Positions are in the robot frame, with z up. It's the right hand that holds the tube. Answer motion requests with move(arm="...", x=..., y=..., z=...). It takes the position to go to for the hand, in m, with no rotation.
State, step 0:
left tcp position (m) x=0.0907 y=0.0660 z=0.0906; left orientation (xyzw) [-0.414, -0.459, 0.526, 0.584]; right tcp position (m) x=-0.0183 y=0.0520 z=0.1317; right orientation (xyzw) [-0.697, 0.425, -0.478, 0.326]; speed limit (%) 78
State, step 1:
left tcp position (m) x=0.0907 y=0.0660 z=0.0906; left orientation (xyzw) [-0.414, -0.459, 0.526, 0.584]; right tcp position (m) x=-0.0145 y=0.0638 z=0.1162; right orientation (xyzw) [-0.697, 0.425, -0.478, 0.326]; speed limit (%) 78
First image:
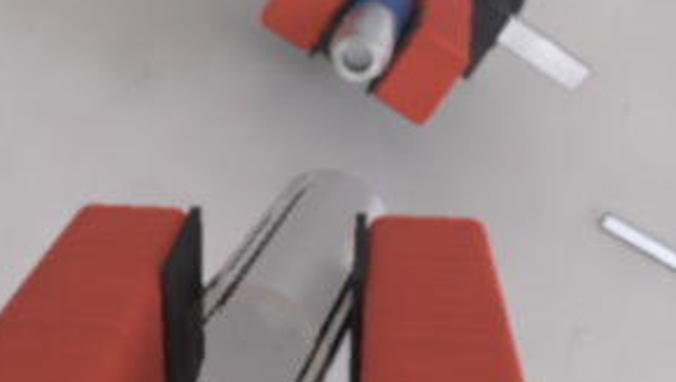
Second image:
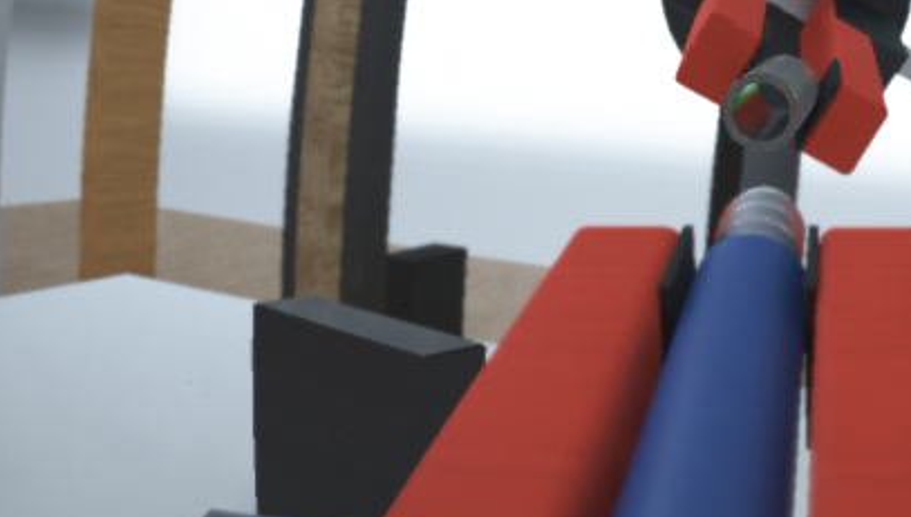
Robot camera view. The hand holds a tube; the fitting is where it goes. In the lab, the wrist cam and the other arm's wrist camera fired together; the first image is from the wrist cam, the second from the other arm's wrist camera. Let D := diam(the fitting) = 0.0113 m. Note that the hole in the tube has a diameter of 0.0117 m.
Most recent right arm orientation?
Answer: [-0.697, 0.425, -0.478, 0.326]
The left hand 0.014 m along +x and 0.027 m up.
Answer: move(arm="left", x=0.1047, y=0.0660, z=0.1176)
